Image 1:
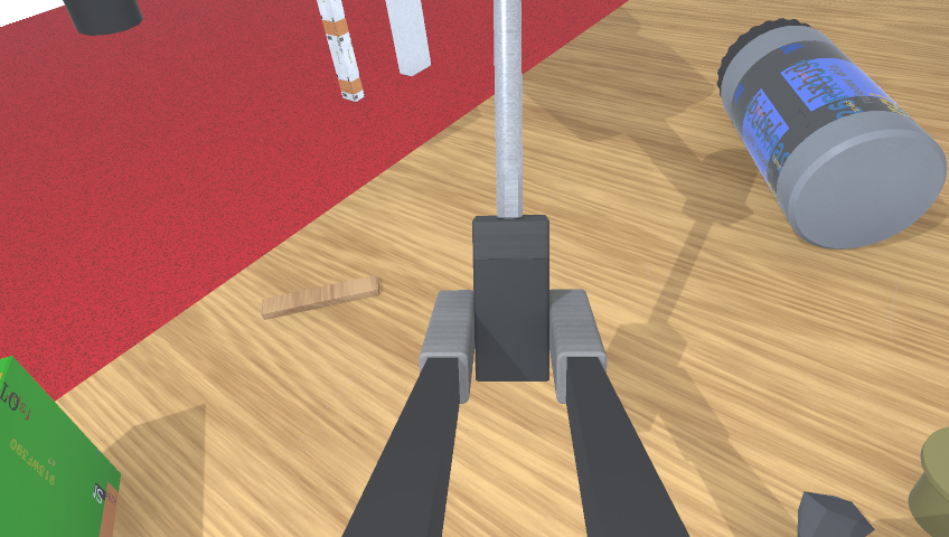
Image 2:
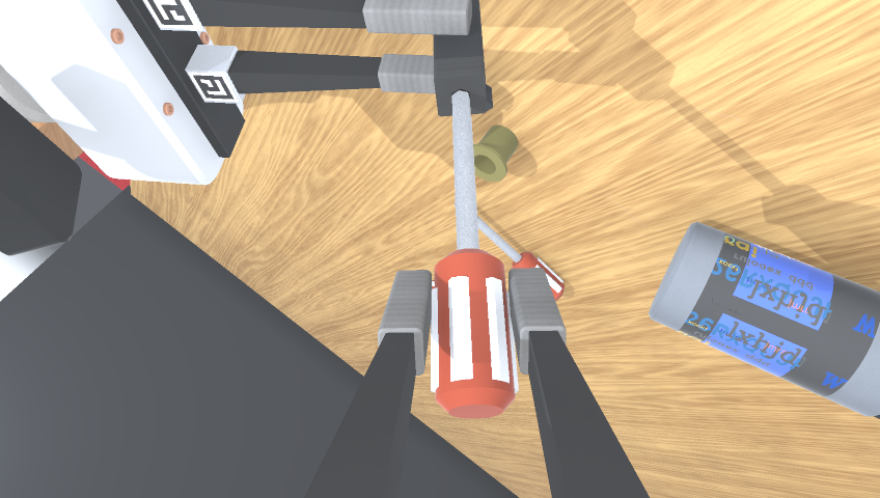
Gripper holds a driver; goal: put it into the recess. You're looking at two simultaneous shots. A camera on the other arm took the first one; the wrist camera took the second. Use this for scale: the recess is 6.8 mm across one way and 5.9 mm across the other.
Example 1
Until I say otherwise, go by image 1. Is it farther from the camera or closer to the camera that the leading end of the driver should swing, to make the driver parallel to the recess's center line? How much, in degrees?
0°
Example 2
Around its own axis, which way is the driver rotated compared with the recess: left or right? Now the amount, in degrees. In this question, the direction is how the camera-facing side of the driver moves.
right, 9°
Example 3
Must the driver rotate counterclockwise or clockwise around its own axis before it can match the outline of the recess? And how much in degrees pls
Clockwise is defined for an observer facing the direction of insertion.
clockwise, 9°
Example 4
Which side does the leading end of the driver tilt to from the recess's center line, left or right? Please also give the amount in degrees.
0°
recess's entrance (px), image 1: (510, 218)
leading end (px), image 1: (509, 217)
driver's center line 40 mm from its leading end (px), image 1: (507, 38)
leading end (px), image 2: (460, 96)
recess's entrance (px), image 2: (460, 96)
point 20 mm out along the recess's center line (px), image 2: (463, 143)
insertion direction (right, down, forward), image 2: [-0.02, -0.86, 0.51]
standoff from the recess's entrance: 0.2 mm
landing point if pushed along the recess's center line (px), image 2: (460, 96)
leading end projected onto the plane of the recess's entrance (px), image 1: (509, 218)
